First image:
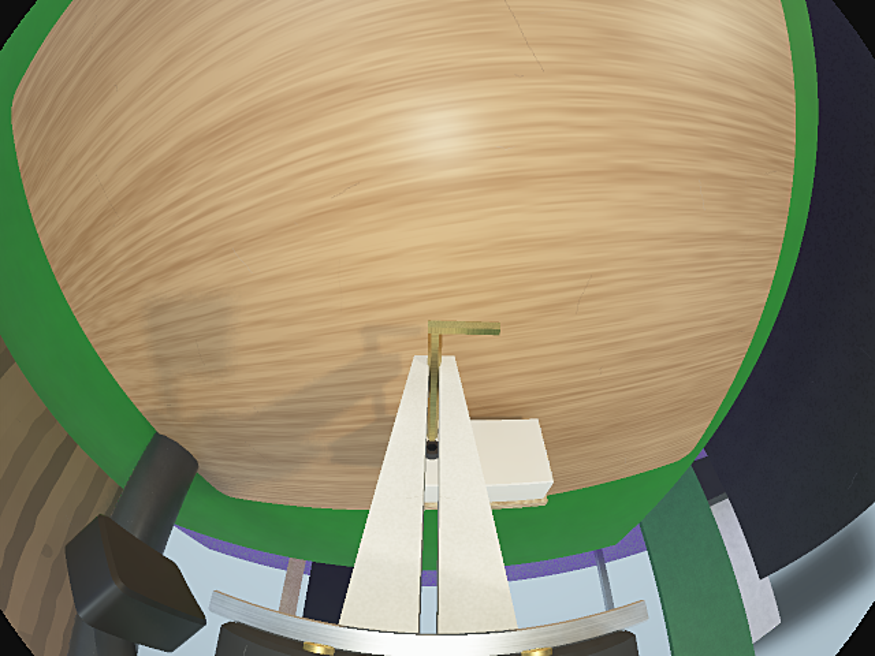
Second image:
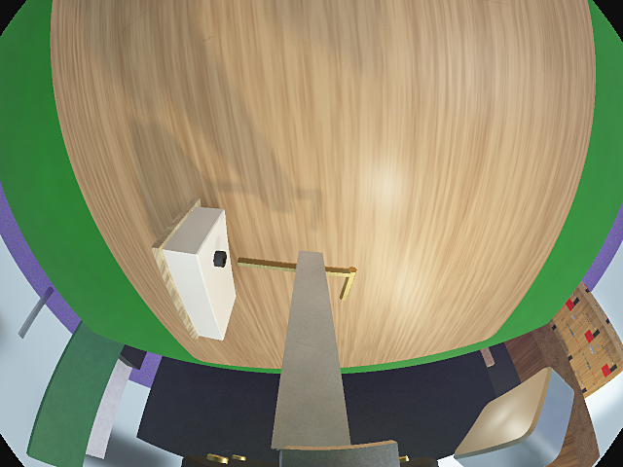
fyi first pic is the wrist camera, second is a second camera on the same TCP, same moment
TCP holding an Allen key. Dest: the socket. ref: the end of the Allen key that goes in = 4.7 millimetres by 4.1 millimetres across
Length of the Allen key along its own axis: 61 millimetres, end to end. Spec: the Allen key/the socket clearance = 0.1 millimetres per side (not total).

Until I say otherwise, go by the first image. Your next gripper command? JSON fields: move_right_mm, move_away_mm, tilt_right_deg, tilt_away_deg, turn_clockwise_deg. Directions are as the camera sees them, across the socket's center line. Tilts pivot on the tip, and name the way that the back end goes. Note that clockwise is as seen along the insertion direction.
{"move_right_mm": 0.0, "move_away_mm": 0.0, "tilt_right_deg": 0, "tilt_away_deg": 0, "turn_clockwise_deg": 0}

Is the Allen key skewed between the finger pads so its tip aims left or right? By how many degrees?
0°

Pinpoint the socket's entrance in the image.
(432, 447)

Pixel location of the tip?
(432, 437)

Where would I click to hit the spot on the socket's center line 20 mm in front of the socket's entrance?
(432, 420)

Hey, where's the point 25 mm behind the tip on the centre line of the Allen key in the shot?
(433, 399)

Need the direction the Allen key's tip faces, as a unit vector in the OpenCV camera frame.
[-0.02, 0.82, 0.57]

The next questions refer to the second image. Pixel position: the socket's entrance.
(224, 259)

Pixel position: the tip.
(238, 261)

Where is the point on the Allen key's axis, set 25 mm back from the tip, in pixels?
(286, 266)

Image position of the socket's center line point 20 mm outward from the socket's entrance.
(261, 264)

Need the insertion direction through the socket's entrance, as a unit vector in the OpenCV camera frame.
[-0.99, -0.10, -0.06]

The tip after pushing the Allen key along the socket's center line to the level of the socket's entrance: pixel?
(224, 259)

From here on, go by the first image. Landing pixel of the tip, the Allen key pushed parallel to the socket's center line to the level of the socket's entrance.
(432, 447)
